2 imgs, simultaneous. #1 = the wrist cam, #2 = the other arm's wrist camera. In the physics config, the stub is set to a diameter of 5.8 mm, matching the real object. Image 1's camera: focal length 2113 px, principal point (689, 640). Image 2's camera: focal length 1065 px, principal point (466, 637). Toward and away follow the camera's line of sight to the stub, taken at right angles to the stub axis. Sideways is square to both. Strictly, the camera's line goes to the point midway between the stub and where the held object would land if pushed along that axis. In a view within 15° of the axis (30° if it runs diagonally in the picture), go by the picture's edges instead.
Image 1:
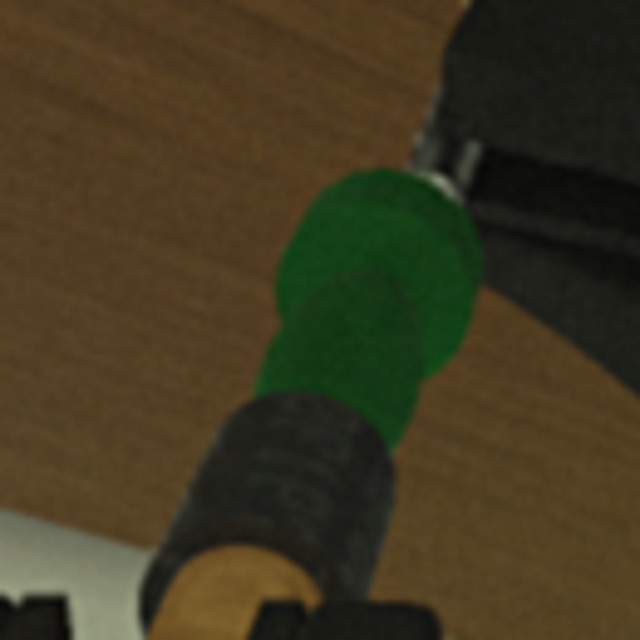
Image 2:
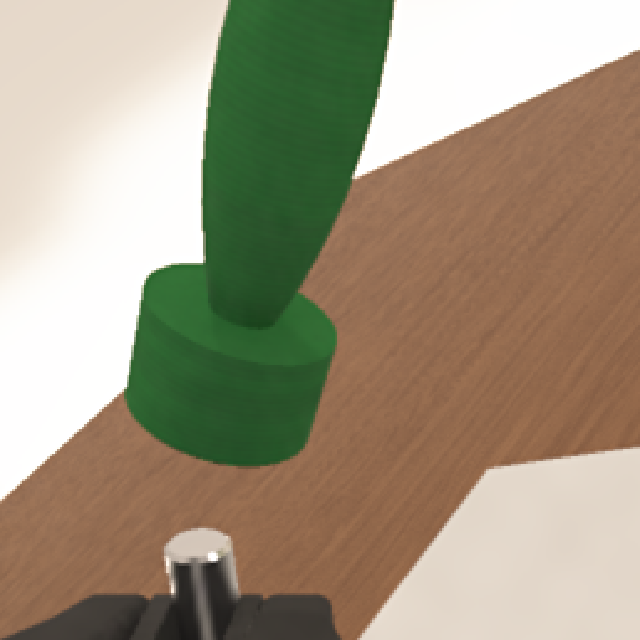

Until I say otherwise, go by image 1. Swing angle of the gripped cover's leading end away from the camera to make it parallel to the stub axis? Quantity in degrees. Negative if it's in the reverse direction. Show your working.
If it were straight, the gripped cover would be seen about 41° from end-on
It's seen about 21° from end-on
Its rear end leans 41 - 21 = 20° closer to the camera, so its leading end points farther from the camera
Answer: -20
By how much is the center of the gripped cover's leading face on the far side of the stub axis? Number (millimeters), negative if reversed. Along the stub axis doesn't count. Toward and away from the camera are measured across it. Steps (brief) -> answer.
Image 1: leading end at (389, 258), stub at (427, 204)
Image 2: leading end at (218, 414), stub at (197, 542)
Let g be the gap along the axis, d the offset away from image 1's camera, and s the offset to the right in image 1
s ≈ -1.3 mm
In image 1 it looks 5.1 mm out along the axis: 0.64 g + 0.77 d = 5.1
In image 2 it looks 3.3 mm across the axis (right is positive): -0.85 d - 0.52 s = 3.3
Solving: g = 11.7 mm, d = -3.1 mm
Answer: -3.1
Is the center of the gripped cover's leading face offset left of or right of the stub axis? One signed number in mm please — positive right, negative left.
-1.3
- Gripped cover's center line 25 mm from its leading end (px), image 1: (341, 379)
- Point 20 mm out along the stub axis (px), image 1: (367, 359)
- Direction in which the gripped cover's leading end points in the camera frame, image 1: [0.01, -0.49, 0.87]
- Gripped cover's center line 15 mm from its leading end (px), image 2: (259, 240)
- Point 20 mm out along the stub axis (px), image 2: (159, 314)
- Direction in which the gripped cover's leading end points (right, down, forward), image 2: [-0.34, 0.71, 0.61]
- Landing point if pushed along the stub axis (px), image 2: (236, 540)
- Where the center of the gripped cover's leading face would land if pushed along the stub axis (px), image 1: (423, 171)
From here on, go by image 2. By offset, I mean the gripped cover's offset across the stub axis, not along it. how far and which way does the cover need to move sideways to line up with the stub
3.3 mm left
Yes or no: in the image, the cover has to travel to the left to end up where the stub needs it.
Yes
